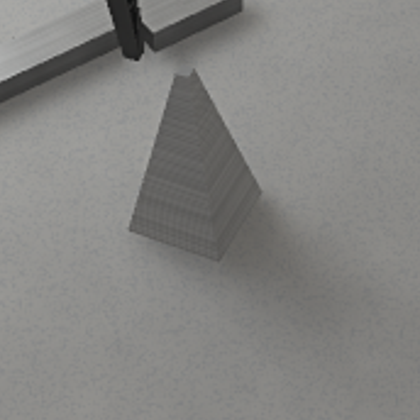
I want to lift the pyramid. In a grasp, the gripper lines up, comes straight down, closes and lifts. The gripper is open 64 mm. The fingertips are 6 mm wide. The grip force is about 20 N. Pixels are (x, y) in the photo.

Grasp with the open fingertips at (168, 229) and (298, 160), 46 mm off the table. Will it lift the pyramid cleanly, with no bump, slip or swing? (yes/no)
no
